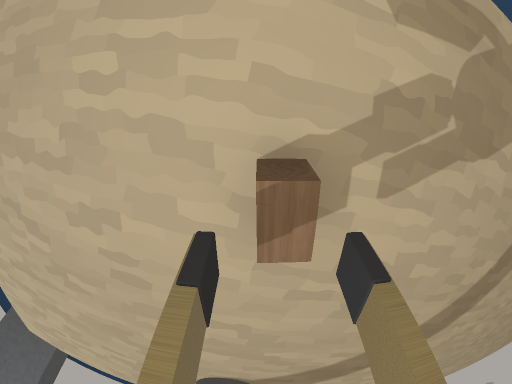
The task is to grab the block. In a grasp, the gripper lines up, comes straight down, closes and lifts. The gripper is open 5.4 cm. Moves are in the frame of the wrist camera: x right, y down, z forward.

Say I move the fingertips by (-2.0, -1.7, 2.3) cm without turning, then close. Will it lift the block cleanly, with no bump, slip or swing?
No

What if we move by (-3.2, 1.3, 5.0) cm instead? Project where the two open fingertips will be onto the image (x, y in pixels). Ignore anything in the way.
(183, 251) and (264, 255)

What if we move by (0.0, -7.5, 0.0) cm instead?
(219, 85) and (337, 90)
